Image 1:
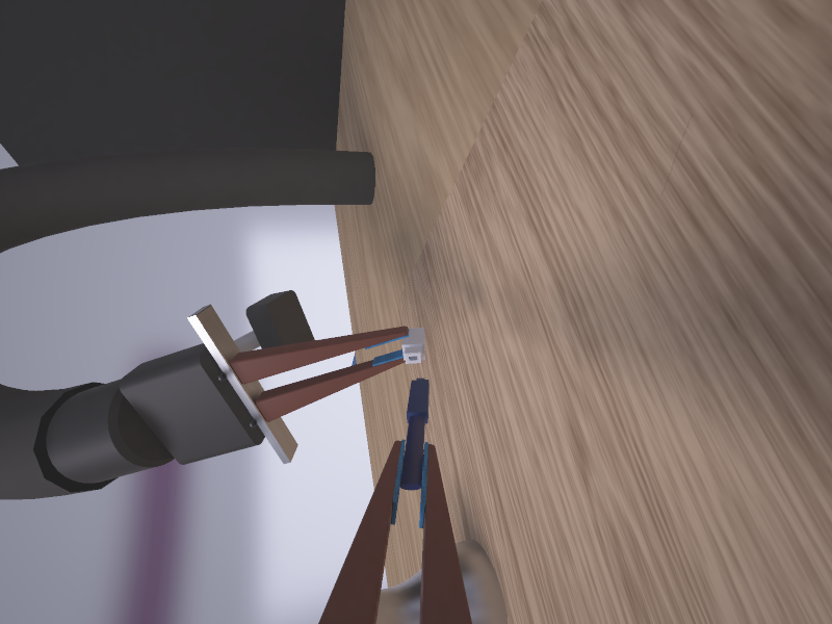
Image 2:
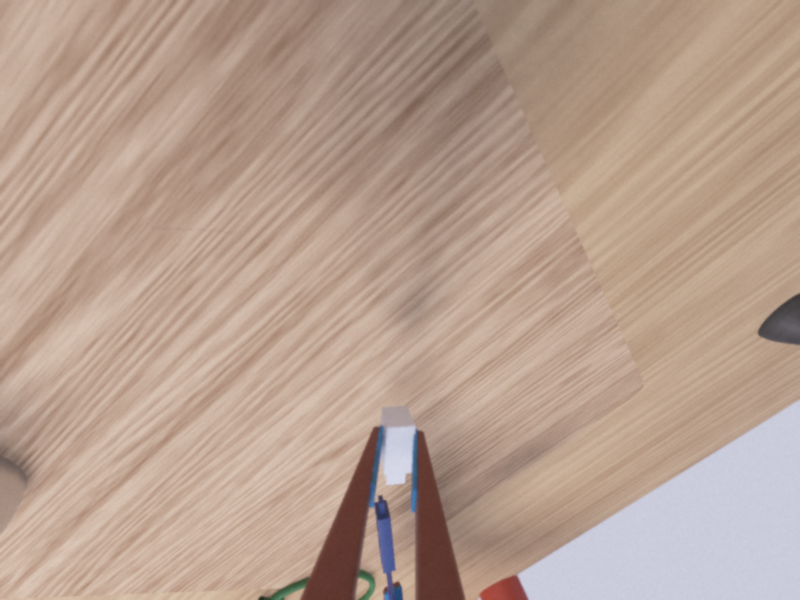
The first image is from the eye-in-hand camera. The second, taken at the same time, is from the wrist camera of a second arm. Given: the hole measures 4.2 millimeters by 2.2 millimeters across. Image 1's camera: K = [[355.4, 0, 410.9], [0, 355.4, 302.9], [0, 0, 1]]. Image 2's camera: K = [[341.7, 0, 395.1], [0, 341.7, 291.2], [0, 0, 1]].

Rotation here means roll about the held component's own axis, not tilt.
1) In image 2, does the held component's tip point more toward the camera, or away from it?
Toward
